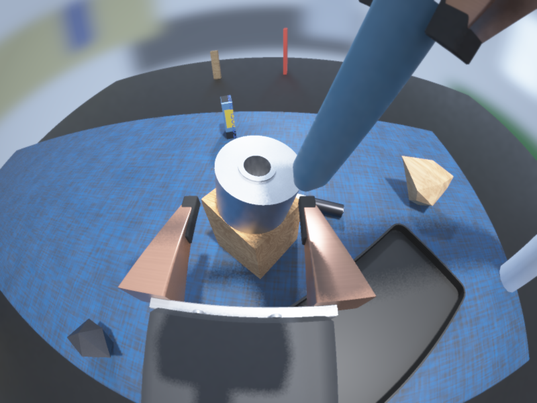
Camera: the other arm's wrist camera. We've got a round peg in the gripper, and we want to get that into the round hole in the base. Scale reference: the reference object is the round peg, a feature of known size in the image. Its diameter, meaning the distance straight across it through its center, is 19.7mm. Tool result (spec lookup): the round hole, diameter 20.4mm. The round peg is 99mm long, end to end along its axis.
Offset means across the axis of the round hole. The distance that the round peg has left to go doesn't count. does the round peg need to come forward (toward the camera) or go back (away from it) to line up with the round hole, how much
back, 29 mm
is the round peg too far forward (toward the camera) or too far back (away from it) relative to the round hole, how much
too far forward, 29 mm
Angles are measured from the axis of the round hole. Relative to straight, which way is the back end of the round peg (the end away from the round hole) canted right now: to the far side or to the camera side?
Camera side
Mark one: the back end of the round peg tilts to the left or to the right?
right
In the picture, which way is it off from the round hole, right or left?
right
